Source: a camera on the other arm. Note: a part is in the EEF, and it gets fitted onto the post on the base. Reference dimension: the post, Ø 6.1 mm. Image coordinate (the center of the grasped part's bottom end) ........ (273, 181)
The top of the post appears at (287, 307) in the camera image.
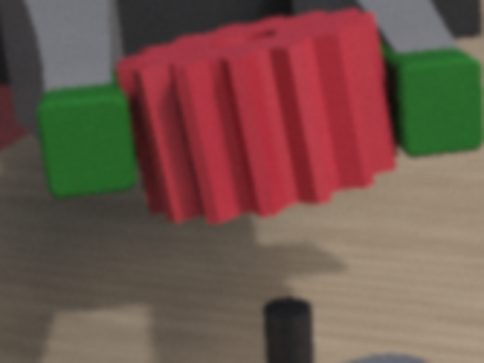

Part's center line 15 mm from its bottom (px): (247, 53)
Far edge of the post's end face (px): (286, 296)
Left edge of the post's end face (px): (262, 309)
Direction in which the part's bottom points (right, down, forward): [0.18, 0.94, 0.30]
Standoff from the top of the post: 17 mm
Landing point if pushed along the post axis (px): (280, 310)
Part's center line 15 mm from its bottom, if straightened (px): (266, 54)
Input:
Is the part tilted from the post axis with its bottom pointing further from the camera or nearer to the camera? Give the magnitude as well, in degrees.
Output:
Nearer, 6.1 degrees
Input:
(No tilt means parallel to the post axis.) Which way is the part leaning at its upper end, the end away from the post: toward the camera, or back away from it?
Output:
Back away from it
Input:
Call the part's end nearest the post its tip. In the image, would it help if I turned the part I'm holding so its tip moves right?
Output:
No
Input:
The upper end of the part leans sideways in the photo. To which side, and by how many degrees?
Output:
Left, 8.2°
